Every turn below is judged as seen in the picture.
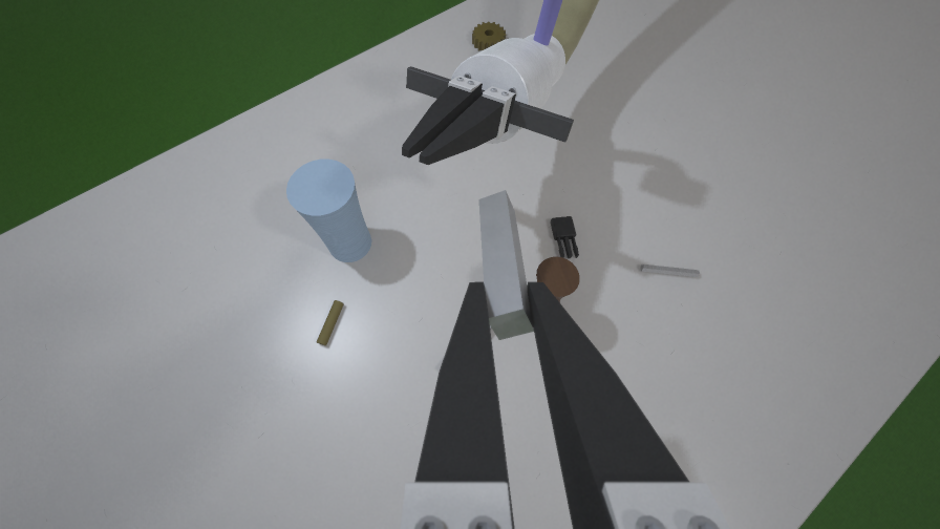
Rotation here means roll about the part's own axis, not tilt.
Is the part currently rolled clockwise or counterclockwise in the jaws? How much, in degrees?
24° counterclockwise
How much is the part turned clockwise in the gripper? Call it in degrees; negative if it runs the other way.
-24
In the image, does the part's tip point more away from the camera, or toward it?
away
